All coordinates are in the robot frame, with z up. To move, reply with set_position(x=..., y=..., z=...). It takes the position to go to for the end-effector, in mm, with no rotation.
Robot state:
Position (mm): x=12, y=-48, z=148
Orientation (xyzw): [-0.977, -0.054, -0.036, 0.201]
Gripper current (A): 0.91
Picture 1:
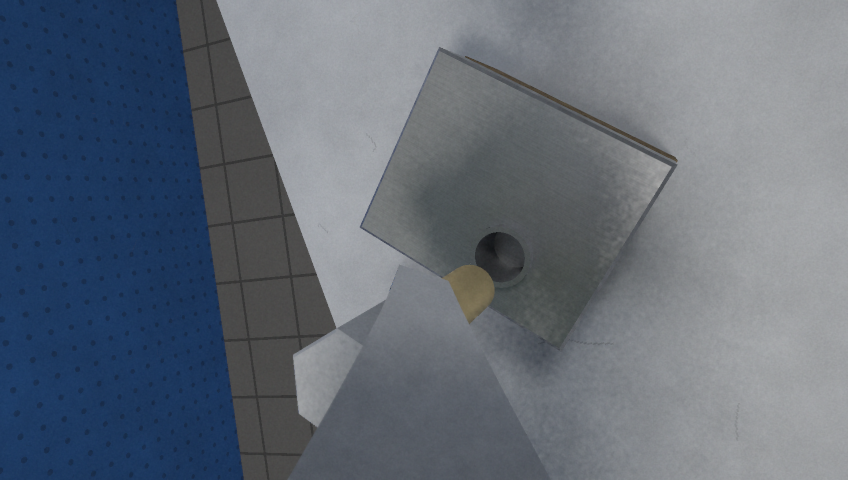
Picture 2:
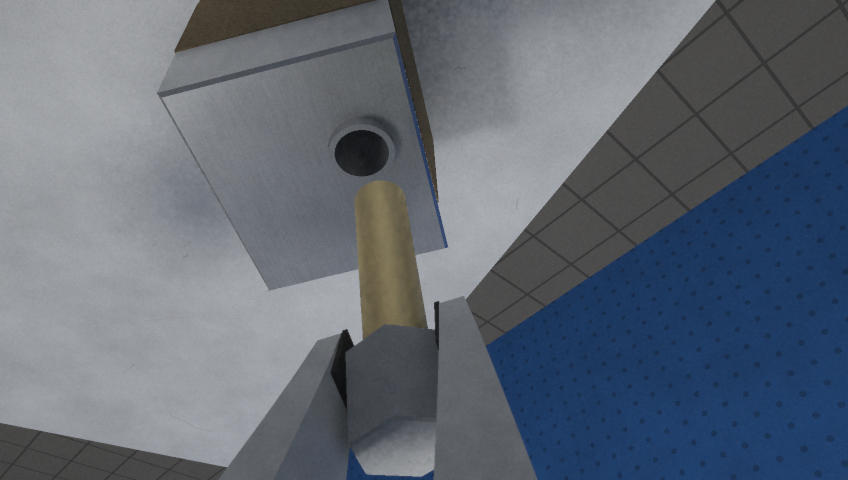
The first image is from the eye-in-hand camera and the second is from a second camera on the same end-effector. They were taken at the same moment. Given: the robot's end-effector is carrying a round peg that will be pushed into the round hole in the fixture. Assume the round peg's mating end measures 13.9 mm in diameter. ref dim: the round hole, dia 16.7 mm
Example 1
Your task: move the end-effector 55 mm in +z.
set_position(x=12, y=-48, z=203)
